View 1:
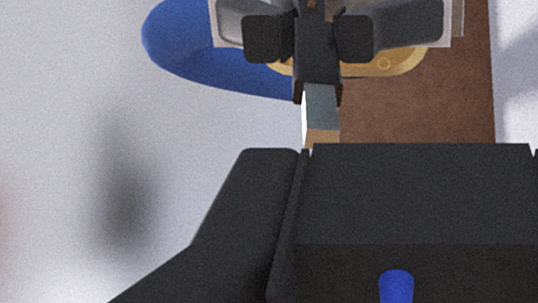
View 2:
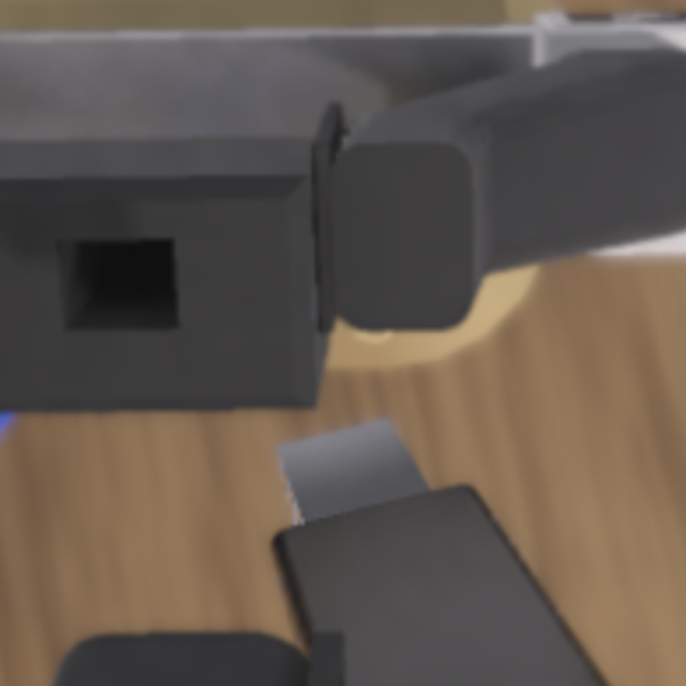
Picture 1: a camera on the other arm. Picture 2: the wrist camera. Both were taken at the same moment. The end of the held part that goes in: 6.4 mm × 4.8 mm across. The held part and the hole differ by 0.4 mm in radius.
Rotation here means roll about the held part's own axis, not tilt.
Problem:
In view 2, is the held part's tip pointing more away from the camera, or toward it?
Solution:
away
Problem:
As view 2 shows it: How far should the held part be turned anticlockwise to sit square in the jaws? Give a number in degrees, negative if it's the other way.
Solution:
-11
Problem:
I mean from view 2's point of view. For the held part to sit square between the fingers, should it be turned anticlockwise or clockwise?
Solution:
clockwise
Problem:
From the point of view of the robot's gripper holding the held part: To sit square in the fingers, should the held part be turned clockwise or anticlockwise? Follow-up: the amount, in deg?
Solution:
clockwise, 11°
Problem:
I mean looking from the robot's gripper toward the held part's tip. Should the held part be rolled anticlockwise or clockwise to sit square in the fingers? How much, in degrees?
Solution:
clockwise, 11°
